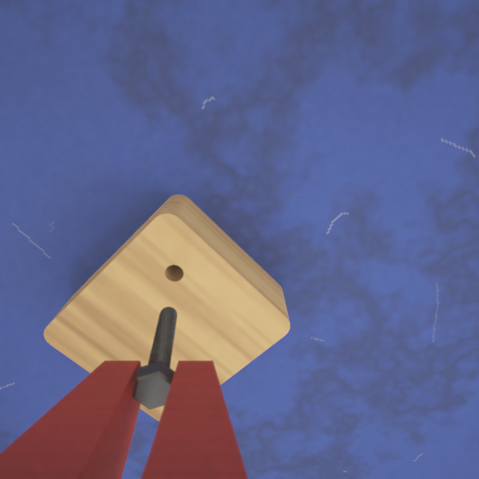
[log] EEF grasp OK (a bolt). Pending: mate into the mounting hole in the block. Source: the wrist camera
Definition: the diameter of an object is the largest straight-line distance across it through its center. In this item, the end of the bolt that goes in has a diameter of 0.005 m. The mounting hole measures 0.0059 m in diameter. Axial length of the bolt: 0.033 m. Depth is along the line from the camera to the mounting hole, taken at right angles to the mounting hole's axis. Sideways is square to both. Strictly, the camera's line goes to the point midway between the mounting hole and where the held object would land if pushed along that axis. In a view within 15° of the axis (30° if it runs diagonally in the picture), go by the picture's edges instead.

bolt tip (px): (168, 314)
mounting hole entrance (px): (174, 273)
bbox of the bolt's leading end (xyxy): [160, 306, 177, 321]
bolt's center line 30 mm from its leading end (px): (155, 383)
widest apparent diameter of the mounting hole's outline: 19 px
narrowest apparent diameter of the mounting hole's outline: 17 px
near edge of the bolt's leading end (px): (171, 306)
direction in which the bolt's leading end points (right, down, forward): [-0.10, -0.27, 0.96]
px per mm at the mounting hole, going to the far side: 2.8
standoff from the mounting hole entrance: 15.0 mm
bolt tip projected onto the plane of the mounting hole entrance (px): (177, 287)

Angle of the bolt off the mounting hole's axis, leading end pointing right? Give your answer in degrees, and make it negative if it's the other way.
-3

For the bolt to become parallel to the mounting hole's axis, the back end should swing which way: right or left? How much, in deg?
left, 3°

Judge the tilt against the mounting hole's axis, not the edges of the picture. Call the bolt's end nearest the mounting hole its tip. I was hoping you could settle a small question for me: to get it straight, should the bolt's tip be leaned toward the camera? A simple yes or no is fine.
Yes

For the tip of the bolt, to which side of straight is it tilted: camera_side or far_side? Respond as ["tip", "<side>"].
["tip", "far_side"]

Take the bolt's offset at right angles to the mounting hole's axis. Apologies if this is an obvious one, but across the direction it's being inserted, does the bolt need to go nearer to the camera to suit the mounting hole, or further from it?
nearer
